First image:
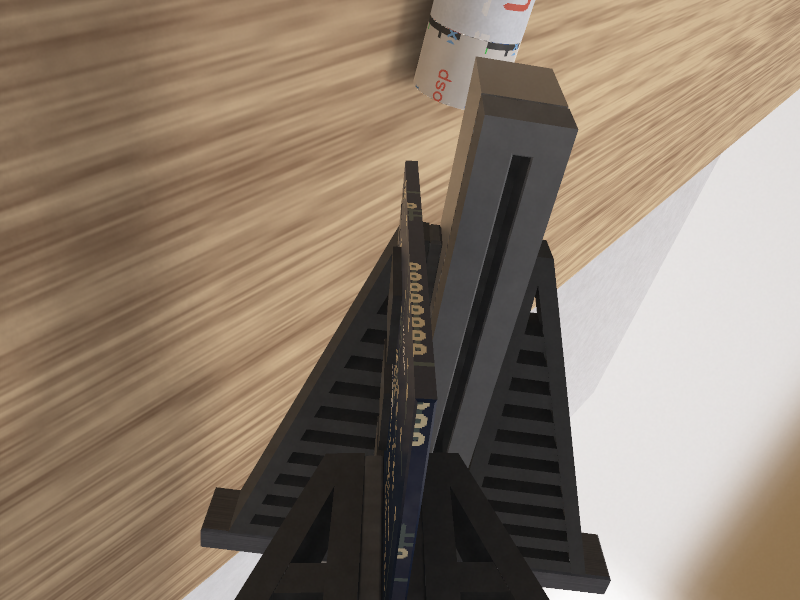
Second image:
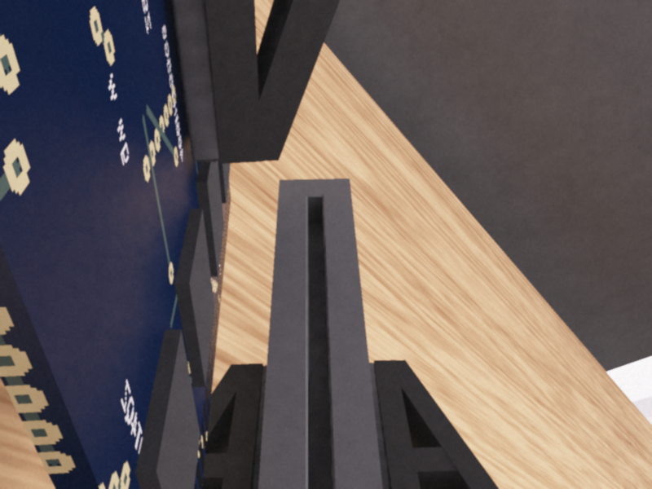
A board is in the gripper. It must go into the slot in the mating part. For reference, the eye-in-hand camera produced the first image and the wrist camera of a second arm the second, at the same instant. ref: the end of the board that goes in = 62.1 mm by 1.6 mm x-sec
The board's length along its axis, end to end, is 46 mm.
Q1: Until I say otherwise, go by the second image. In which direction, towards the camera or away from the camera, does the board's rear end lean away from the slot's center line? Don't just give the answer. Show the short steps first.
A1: Leading end at (209, 346)
30 mm back along its center line: (172, 85)
If it were straight, that would be at (151, 97)
The difference has a component of 11.9 px away from the camera
At about 5.58 px/mm, that's 11.9 / 5.58 = 2.1 mm
Its rear end leans asin(2.1 / 30) = 4° that way, so its leading end points towards the camera
=> away

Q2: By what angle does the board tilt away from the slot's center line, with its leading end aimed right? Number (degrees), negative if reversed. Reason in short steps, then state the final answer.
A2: Leading end at (209, 346)
30 mm back along its center line: (172, 85)
If it were straight, that would be at (151, 97)
The difference has a component of 20.3 px right
At about 13.18 px/mm, that's 20.3 / 13.18 = 1.5 mm
Its rear end leans asin(1.5 / 30) = 3° that way, so its leading end points left
=> -3

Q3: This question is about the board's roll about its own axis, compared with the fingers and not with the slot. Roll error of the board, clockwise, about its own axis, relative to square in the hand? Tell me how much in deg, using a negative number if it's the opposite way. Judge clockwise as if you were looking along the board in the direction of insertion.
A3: 5

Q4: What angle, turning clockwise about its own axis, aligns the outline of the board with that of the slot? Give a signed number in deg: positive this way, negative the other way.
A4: 3
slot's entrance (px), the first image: (471, 339)
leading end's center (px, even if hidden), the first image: (392, 351)
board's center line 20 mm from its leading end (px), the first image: (392, 445)
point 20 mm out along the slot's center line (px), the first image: (477, 436)
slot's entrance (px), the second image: (317, 350)
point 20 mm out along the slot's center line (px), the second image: (314, 218)
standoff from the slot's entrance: 3.4 mm
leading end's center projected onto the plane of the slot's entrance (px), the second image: (213, 364)
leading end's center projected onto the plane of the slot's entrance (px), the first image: (393, 336)
